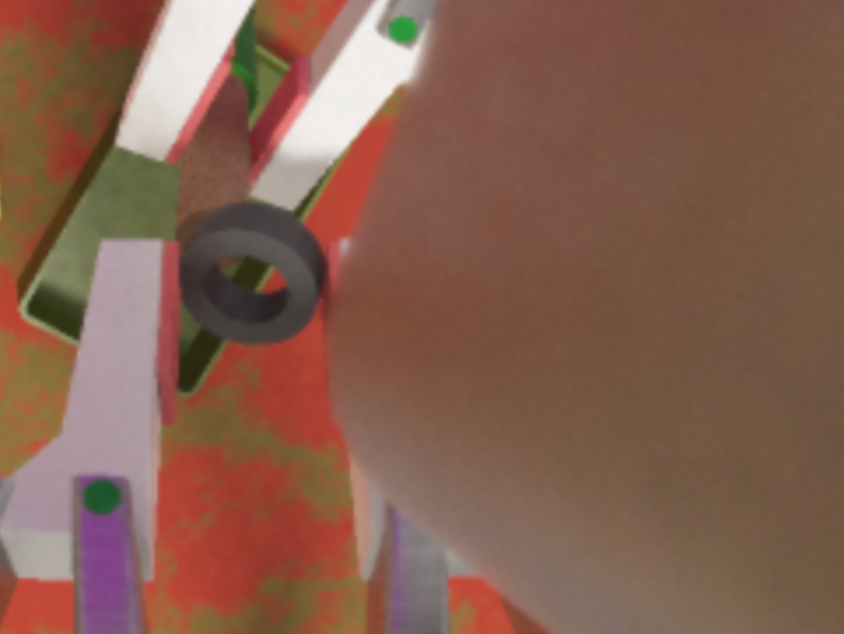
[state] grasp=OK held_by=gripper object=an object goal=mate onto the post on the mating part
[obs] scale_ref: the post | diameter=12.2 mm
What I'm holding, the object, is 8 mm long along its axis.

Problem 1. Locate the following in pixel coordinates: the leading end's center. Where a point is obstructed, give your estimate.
(256, 259)

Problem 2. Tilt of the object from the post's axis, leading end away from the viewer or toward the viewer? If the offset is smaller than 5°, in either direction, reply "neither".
neither

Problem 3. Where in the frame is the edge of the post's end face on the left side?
(175, 240)

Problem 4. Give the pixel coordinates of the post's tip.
(213, 239)

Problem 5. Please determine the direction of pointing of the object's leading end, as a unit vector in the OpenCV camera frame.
[0.21, -0.60, 0.77]

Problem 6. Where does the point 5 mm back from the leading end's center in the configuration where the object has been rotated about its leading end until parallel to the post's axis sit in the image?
(257, 281)

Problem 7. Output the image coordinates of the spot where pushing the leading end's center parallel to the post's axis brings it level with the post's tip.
(255, 239)

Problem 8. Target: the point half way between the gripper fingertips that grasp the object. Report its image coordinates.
(251, 270)

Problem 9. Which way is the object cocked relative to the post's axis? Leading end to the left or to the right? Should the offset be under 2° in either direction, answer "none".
right

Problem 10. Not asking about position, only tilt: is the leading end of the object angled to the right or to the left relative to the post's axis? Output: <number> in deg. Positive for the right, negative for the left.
13

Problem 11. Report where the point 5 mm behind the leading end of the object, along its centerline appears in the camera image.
(249, 279)

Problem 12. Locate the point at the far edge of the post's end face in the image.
(214, 269)
